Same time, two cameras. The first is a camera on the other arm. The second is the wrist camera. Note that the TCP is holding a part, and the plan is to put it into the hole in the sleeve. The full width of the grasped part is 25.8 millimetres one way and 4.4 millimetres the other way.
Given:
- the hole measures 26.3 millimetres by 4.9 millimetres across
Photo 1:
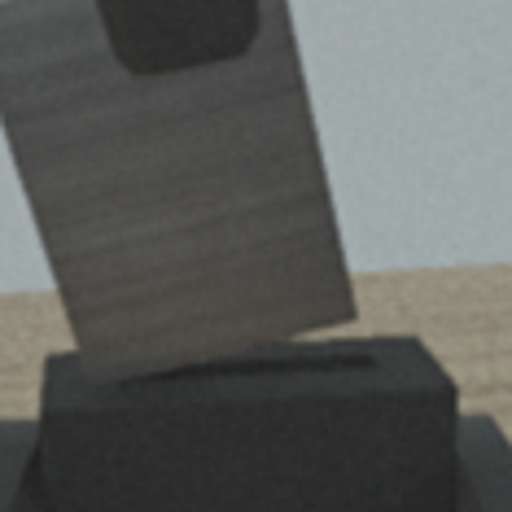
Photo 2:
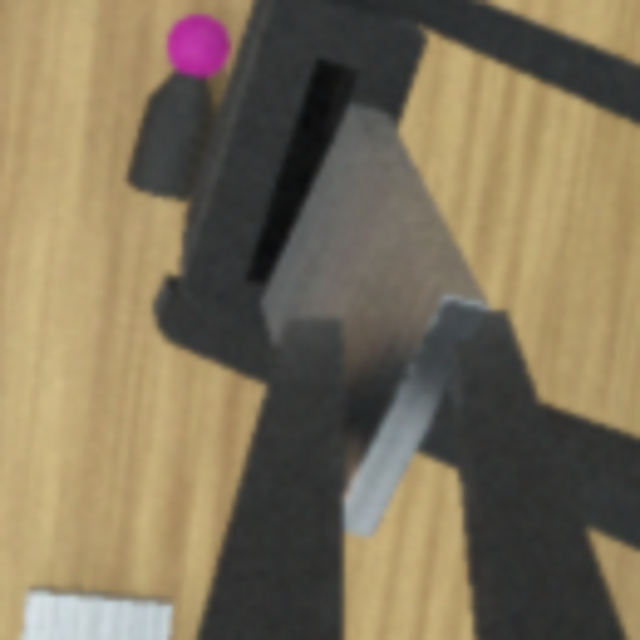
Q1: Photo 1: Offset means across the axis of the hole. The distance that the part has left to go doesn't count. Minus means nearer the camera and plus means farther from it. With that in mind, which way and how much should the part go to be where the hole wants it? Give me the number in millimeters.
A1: +3.2 mm
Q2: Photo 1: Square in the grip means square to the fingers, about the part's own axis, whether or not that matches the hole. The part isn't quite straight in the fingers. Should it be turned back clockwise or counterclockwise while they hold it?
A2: It should be turned back counterclockwise, 26 degrees.
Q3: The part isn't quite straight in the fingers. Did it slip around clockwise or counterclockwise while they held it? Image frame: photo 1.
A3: It slipped around clockwise, 26 degrees.
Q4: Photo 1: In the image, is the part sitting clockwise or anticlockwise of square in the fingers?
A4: clockwise
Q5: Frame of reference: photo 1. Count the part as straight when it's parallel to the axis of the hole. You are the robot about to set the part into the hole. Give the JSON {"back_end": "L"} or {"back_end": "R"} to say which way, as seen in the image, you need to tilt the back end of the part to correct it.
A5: {"back_end": "R"}
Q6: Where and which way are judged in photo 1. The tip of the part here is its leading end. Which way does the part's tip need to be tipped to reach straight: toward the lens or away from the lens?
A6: Toward the lens, by 14°.
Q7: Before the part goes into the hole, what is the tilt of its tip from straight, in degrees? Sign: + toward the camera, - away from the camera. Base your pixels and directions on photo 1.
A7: -14°
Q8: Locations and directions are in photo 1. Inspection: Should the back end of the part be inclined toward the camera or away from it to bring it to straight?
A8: The back end should be inclined 14° away from the camera.
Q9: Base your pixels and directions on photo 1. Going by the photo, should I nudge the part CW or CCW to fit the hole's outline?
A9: Nudge it 3° CCW.
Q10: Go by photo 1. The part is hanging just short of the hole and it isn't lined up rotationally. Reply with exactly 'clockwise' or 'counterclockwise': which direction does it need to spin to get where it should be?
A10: counterclockwise
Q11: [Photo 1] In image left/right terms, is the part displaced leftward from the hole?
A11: Yes
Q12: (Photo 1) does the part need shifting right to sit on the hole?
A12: yes
